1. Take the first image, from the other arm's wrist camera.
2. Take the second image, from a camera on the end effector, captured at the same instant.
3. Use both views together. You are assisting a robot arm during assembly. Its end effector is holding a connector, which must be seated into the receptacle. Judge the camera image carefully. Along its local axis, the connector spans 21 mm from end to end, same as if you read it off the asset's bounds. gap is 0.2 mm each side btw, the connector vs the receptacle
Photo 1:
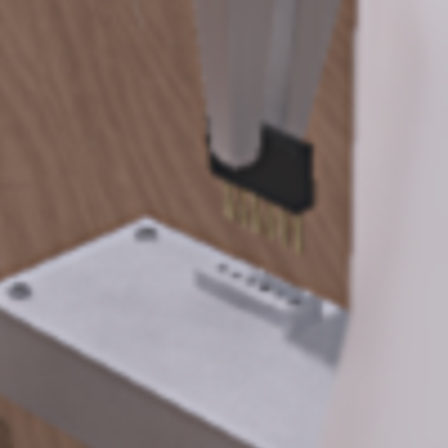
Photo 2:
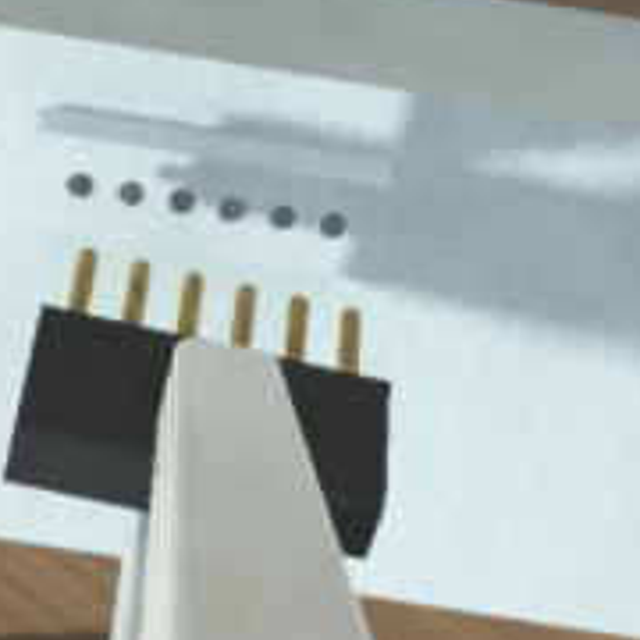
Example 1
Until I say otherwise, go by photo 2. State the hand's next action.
Tilt the connector's back end 6° to the near side, pivoting on its leading end. Turn it 4° counterclockwise, as seen from its back end. Move the connector 1 mm left. Then push it straight in.

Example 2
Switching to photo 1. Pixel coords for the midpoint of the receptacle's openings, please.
[257, 284]

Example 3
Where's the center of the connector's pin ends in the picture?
[264, 234]

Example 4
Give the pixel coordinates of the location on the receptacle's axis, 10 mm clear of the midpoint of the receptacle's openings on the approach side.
[258, 234]

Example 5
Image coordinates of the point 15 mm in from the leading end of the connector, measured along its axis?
[259, 159]

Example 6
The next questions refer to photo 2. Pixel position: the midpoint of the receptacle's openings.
[207, 207]

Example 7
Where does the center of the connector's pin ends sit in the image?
[220, 286]

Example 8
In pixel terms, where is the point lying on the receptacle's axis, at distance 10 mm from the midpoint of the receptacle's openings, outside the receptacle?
[198, 279]

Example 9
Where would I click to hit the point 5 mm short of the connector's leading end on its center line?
[214, 332]

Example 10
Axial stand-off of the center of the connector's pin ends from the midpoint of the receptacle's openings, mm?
11 mm

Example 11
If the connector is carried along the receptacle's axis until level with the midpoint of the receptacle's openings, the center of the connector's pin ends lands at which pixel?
[227, 209]

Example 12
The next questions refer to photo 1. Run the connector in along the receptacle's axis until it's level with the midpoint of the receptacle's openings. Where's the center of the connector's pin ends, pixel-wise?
[263, 287]

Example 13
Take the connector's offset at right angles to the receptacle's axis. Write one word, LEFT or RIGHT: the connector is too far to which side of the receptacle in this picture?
RIGHT
